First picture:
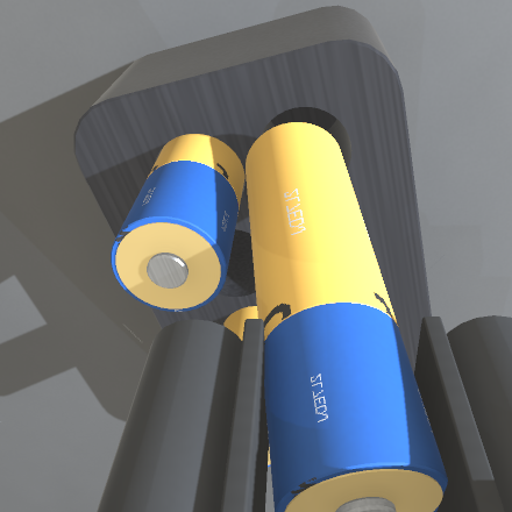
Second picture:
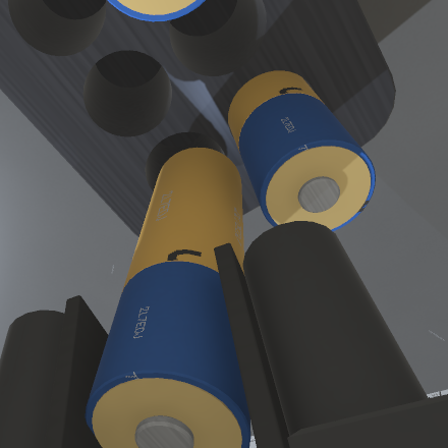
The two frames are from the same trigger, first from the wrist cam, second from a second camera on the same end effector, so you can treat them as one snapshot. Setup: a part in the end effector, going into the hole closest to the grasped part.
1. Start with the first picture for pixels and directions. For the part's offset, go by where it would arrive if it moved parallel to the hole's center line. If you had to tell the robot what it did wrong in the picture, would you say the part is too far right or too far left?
I'd say it's too far left.
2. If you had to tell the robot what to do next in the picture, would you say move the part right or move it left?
I'd say move it right.
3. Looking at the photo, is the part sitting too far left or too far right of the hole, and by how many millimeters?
Too far left, 2.0 mm
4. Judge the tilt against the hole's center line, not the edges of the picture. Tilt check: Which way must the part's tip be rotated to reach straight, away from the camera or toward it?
The tip must be rotated 9° away from the camera.
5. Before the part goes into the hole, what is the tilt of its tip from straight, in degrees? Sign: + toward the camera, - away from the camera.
+9°
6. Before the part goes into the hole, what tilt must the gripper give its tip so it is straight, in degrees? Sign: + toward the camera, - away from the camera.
-9°
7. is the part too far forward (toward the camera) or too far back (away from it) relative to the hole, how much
too far forward, 0.8 mm
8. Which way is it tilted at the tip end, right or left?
left
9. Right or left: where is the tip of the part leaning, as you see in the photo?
left
